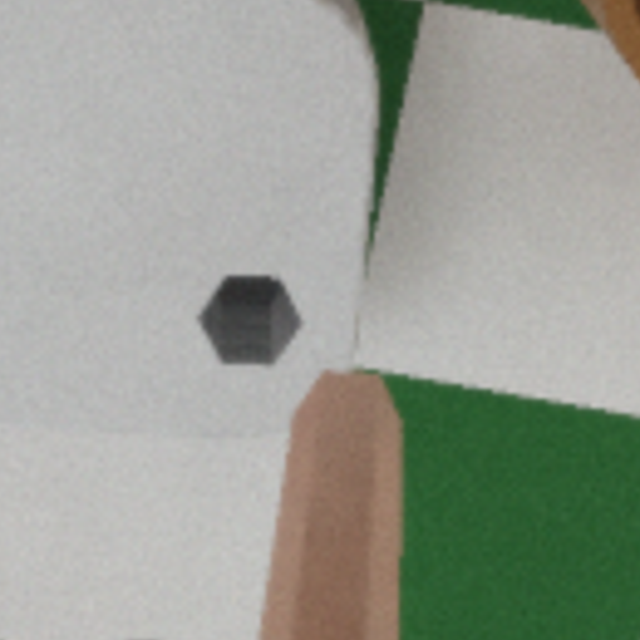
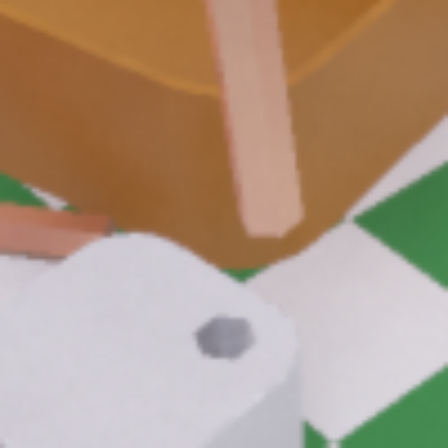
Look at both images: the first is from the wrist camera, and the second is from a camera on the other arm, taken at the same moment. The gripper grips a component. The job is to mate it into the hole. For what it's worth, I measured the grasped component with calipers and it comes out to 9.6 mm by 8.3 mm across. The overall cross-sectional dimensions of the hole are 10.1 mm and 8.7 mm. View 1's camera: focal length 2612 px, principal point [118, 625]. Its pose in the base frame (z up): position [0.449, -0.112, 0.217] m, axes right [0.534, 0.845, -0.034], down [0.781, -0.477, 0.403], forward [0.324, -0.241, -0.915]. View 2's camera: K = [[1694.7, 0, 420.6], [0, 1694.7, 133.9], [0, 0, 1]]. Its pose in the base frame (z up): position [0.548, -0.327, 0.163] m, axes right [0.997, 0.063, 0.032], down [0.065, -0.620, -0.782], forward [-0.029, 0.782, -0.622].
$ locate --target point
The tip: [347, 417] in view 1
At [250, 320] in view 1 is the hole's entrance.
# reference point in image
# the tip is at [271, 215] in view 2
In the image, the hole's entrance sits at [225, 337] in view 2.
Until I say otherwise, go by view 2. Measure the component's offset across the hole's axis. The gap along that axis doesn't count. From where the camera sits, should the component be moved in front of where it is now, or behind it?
in front

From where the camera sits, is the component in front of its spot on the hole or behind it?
behind

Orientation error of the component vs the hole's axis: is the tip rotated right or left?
Right
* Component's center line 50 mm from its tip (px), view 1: [330, 618]
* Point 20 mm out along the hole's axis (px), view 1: [253, 388]
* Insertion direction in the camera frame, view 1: [0.03, -0.40, 0.91]
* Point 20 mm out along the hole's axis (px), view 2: [220, 239]
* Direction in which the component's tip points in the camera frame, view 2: [0.05, 0.76, 0.64]
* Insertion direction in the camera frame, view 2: [-0.03, 0.78, 0.62]
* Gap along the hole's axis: 0.0201 m
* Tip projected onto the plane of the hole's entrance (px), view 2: [274, 314]
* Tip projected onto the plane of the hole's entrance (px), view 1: [337, 347]

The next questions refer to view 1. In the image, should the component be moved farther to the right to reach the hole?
No

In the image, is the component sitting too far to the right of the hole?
Yes

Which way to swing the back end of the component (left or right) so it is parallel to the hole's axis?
Right
